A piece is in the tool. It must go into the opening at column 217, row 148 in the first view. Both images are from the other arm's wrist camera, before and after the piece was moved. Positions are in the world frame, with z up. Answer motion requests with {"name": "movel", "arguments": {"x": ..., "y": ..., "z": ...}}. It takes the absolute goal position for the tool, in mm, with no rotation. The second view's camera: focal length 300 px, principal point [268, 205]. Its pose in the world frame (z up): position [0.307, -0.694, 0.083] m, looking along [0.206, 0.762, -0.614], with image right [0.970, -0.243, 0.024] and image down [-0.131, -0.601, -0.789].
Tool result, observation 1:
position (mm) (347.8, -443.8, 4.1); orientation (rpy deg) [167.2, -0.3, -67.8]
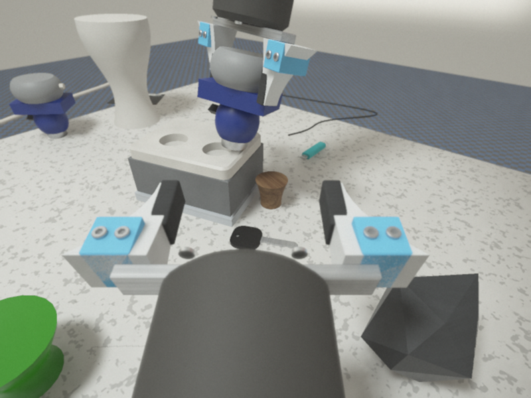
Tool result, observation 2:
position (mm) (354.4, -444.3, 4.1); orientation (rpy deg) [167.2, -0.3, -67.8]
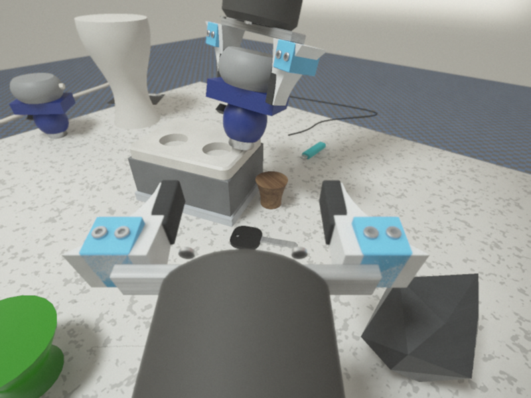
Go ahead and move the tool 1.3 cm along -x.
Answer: {"name": "movel", "arguments": {"x": 341.4, "y": -444.3, "z": 4.1}}

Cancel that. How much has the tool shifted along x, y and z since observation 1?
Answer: (6.6, -0.5, 0.0)
